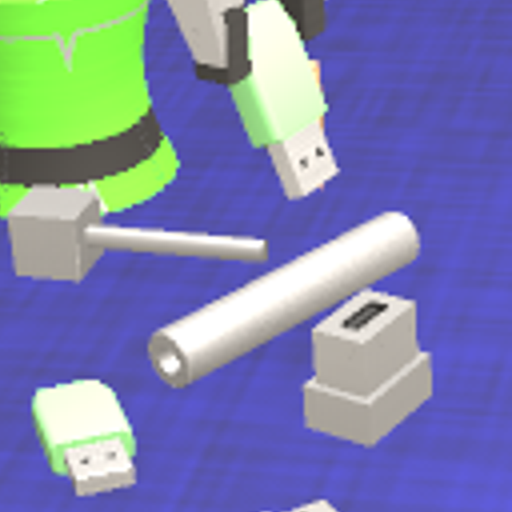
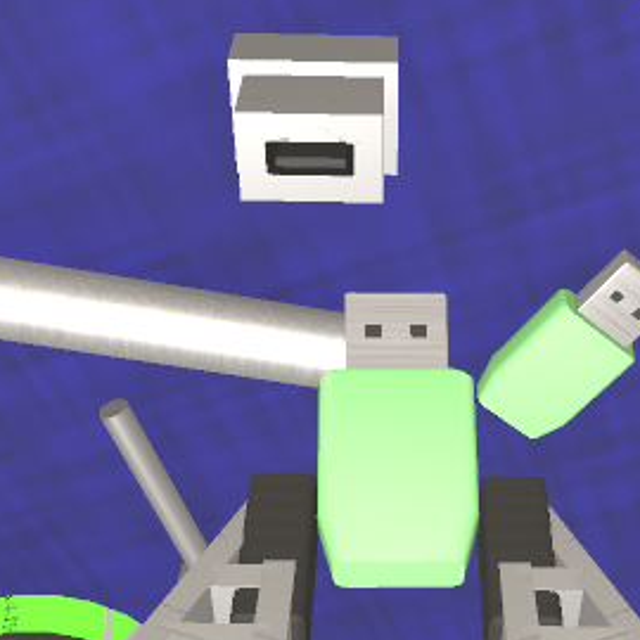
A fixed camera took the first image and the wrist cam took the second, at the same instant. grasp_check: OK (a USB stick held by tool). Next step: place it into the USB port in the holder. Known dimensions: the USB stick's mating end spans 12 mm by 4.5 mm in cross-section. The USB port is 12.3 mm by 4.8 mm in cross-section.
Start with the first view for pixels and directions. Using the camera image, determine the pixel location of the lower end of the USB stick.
(313, 186)
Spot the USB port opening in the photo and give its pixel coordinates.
(364, 315)
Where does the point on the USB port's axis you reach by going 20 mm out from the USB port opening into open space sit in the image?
(359, 229)
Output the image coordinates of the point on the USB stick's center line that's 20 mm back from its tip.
(275, 90)
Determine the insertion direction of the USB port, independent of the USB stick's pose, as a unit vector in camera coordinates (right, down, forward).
[0.04, 0.83, 0.55]
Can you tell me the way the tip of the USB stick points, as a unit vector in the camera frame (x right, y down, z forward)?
[0.35, 0.86, 0.36]
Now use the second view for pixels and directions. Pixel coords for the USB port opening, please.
(310, 158)
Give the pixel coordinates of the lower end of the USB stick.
(395, 303)
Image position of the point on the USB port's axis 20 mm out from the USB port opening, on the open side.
(301, 228)
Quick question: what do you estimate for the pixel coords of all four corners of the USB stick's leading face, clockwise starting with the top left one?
(344, 291), (446, 291), (444, 315), (346, 315)
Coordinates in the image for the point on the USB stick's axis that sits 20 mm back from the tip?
(397, 446)
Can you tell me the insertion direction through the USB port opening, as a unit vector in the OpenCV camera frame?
[-0.01, -0.70, 0.72]
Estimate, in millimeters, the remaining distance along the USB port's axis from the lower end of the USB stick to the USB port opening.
34.3 mm
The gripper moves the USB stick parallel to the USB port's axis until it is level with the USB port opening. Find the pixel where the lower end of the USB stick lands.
(397, 173)
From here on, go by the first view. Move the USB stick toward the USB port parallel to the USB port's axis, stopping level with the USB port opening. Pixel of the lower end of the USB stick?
(323, 338)
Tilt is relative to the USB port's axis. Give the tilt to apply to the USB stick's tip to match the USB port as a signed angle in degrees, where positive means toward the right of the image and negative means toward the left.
-18°
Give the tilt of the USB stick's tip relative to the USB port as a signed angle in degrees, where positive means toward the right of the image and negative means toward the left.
+18°
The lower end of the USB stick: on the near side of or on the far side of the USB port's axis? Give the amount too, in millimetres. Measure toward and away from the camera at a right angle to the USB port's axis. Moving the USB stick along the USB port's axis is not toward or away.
8.8 mm to the near side
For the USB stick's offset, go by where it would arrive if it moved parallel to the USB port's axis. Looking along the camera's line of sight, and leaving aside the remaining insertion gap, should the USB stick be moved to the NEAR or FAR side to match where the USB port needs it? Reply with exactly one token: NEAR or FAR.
FAR
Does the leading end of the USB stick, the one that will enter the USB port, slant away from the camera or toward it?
toward
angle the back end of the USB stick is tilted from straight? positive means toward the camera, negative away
-12°
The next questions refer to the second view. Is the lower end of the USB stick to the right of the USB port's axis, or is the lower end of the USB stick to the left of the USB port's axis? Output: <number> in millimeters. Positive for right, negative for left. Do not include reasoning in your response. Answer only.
12.3
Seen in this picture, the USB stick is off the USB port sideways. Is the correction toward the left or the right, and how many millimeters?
Toward the left, 12.3 mm
